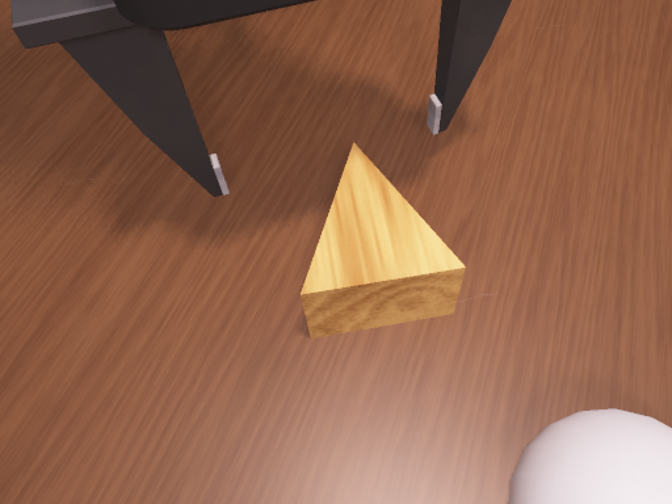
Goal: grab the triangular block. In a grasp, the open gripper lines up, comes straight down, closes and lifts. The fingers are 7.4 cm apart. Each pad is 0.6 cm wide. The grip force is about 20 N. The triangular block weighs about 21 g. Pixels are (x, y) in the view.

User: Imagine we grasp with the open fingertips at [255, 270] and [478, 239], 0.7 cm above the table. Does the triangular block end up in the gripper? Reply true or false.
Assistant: true
